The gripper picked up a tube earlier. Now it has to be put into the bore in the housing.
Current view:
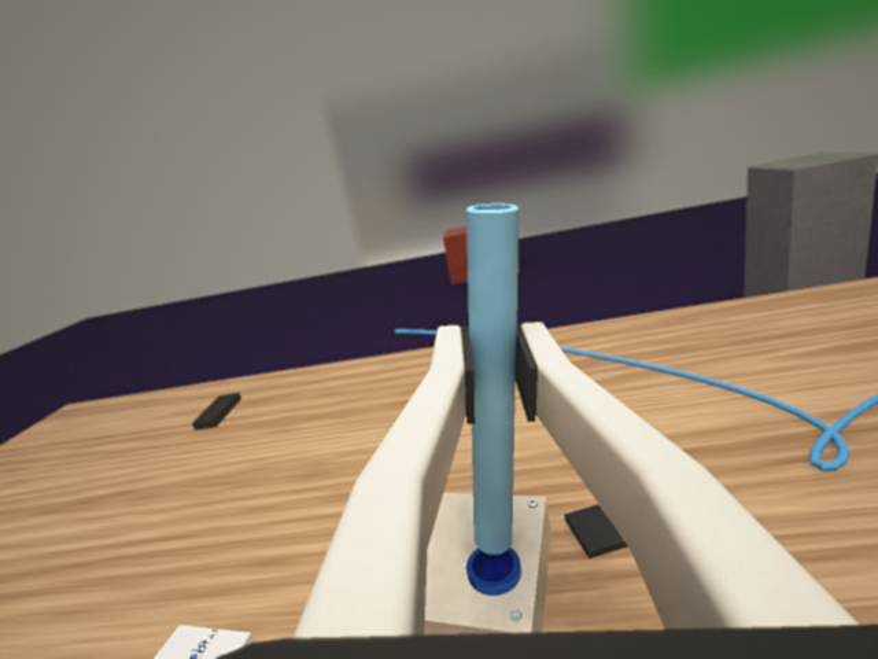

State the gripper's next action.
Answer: Swing the tube's back end 8 deg to the left and 3 deg away from the viewer, pivoting on its tip. Shift the tube 2.1 mm to the left and 6.4 mm toward the viewer. Then slide it straight in.

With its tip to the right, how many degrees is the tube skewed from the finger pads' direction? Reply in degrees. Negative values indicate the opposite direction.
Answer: 0

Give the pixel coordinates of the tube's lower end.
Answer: (493, 538)

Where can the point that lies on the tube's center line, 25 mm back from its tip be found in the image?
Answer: (492, 488)

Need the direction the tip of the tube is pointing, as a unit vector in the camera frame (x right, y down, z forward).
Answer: [0.05, 0.92, 0.38]

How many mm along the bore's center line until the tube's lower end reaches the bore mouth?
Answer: 6.1 mm

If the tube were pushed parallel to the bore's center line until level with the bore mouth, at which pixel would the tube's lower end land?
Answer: (495, 550)

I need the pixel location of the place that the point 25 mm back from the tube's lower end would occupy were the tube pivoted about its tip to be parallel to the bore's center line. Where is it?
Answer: (482, 487)
